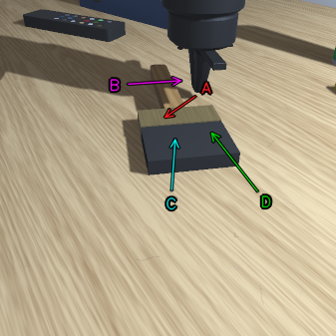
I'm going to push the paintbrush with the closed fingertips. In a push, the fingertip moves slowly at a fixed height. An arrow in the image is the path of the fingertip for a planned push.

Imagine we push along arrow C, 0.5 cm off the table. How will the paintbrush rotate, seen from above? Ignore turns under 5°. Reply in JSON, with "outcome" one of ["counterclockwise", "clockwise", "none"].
{"outcome": "none"}
